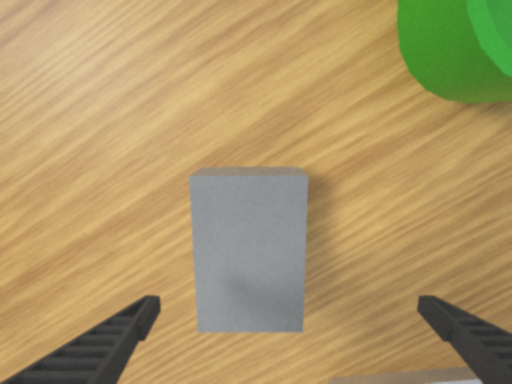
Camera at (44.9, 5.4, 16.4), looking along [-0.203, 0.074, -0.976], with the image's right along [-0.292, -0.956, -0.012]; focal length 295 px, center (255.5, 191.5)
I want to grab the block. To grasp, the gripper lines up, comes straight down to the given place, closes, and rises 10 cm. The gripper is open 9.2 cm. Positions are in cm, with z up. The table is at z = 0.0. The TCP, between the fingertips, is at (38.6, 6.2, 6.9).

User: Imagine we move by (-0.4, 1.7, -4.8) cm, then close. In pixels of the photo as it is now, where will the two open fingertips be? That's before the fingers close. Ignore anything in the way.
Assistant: (163, 264) and (338, 264)

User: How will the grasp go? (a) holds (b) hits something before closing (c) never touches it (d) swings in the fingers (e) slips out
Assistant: a

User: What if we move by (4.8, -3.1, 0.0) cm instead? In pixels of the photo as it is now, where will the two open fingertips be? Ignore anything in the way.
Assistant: (196, 149) and (486, 147)

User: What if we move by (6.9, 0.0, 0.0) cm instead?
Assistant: (83, 115) and (376, 113)

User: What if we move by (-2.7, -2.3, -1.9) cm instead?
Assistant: (246, 315) and (457, 315)

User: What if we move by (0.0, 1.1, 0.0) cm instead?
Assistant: (132, 310) and (386, 310)
